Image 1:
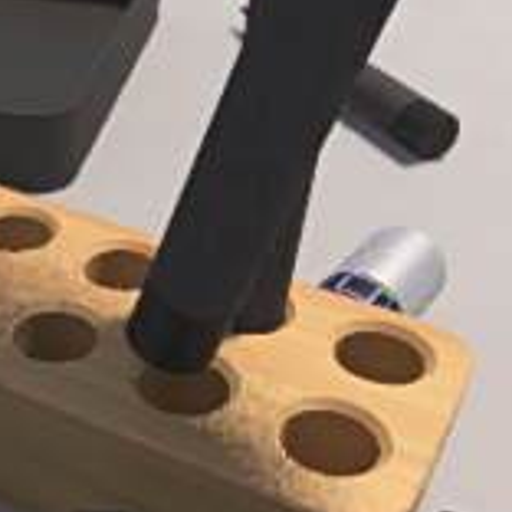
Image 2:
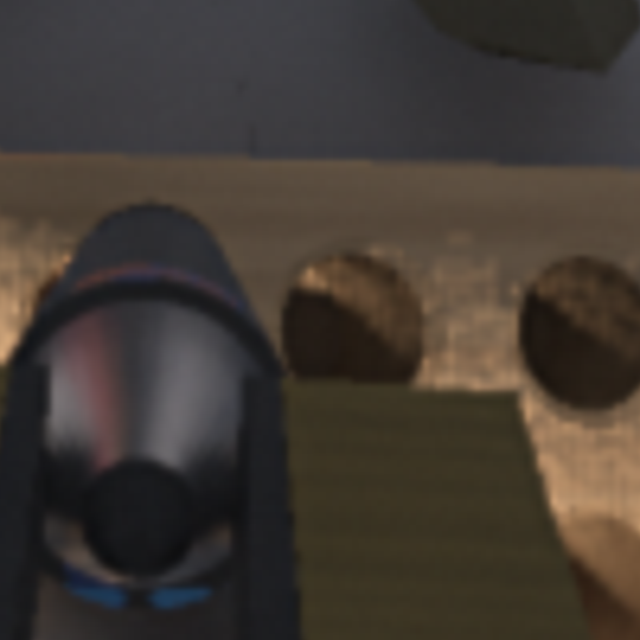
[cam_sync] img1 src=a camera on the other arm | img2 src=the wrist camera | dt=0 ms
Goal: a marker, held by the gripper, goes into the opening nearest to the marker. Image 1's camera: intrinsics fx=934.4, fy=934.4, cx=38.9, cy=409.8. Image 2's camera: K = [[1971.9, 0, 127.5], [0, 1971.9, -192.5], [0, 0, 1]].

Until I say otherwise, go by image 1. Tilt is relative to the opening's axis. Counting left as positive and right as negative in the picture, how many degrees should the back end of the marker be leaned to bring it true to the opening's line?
14°
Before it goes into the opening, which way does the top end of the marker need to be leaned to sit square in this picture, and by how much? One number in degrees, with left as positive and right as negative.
14°
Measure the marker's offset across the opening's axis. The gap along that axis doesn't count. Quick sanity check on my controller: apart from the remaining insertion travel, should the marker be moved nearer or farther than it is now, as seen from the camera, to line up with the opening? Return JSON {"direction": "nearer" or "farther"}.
{"direction": "farther"}
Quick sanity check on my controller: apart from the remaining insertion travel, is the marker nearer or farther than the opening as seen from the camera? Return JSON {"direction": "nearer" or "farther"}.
{"direction": "nearer"}
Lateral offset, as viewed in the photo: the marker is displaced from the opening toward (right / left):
Left
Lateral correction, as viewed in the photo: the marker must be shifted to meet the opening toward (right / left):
Right
